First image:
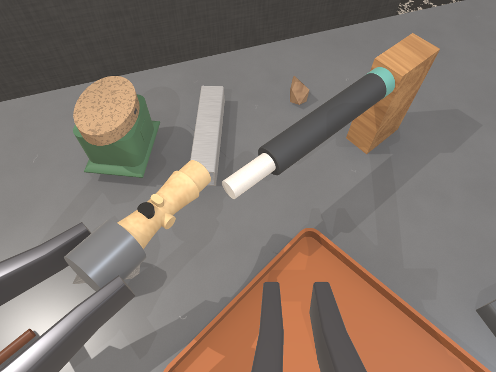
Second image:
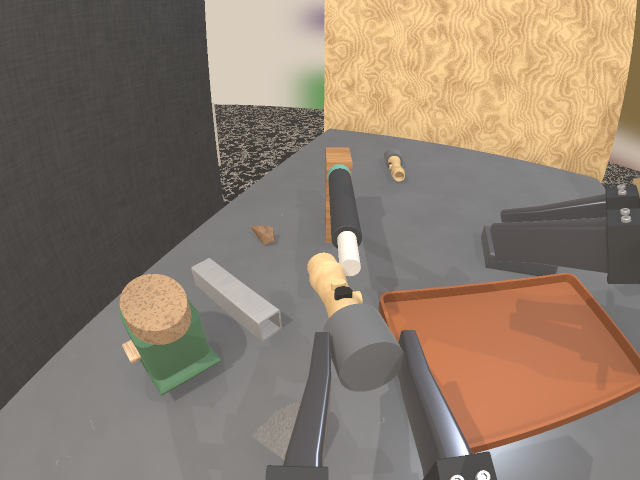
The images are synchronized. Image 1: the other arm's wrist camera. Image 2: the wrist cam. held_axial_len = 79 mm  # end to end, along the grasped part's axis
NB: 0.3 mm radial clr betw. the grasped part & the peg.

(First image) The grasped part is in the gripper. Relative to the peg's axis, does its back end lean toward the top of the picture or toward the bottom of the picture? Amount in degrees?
down, 9°
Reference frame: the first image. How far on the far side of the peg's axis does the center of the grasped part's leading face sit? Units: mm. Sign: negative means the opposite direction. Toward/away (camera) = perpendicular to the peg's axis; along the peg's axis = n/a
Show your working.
The first image: leading end at (199, 171), peg at (228, 190)
The second image: leading end at (321, 265), peg at (350, 267)
Let g be the gap along the axis, d the offset away from the first image's camera, and s the offset downward in the first image
s ≈ -17.5 mm
In the first image it looks 7.1 mm out along the axis: 0.95 g + 0.3 d + 0.01 s = 7.1
In the second image it looks -15.1 mm across the axis (right is positive): -0.6 d + 0.8 s = -15.1
Solving: g = 7.1 mm, d = 1.8 mm
Final answer: 1.8
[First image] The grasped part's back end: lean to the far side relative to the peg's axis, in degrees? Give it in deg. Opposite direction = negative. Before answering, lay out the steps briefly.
If it were straight, the grasped part would be seen about 74° from end-on
It's seen about 62° from end-on
Its back end leans 74 - 62 = 12° to the near side, so its leading end points to the far side
Final answer: -12
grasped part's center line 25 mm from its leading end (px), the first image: (168, 200)
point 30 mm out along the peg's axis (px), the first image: (184, 221)
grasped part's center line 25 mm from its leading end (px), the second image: (334, 290)
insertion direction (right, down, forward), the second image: [0.00, -0.55, 0.84]
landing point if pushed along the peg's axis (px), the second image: (321, 258)
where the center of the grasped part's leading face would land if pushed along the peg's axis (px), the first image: (210, 165)
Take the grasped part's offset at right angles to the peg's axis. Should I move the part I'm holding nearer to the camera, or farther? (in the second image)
I should move it farther.
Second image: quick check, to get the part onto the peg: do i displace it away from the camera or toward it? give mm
away from the camera, 8.1 mm
